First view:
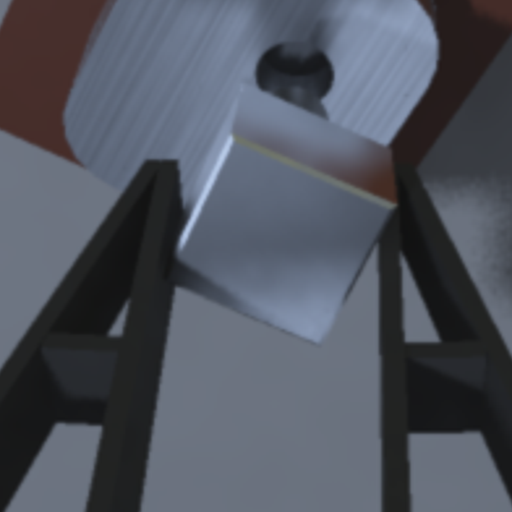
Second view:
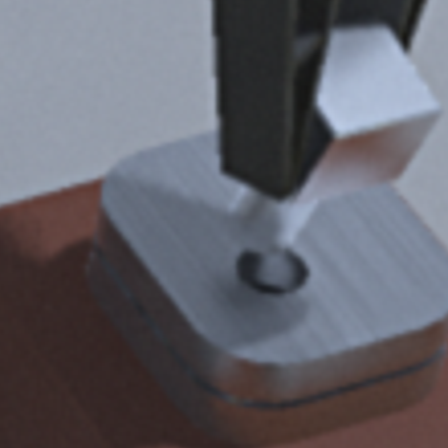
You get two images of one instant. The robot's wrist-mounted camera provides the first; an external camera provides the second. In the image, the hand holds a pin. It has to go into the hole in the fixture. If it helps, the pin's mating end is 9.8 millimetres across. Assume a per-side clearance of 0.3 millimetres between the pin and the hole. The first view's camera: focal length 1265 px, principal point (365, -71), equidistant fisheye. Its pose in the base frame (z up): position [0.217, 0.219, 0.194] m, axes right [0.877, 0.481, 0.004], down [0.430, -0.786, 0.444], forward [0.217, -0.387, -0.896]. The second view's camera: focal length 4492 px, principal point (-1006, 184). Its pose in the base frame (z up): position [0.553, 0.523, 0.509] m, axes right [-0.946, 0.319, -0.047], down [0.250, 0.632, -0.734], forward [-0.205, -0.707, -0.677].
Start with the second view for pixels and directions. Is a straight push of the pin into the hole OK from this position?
Not yet. Swing the pin's back end 13.7 degrees left and 7.1 degrees away from the camera, pivoting on its leading end. Move the pin 3 mm right and 2 mm toward the camera. Then push it straight in.

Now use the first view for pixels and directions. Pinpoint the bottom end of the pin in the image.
(290, 123)

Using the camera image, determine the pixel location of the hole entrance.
(294, 75)

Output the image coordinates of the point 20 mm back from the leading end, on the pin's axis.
(283, 184)

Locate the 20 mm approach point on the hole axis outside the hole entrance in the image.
(287, 168)

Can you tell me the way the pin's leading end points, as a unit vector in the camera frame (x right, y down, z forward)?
[-0.02, -0.19, 0.98]

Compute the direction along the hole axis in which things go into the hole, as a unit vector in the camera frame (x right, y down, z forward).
[0.00, -0.44, 0.90]

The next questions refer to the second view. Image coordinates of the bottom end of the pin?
(259, 226)

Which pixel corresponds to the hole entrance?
(271, 269)

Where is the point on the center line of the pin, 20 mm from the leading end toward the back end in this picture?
(312, 142)

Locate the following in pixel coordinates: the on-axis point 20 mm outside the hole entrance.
(292, 166)

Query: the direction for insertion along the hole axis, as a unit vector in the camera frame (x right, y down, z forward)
[0.05, 0.73, 0.68]

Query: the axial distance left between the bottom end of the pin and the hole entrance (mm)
6

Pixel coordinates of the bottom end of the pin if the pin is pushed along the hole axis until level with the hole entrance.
(253, 258)

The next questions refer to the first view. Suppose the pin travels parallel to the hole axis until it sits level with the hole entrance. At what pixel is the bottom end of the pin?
(292, 95)

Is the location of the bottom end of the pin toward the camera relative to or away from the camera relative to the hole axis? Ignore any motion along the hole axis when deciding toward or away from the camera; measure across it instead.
away

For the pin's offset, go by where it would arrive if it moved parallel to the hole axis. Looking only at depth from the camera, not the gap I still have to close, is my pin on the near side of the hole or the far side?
It's on the far side.
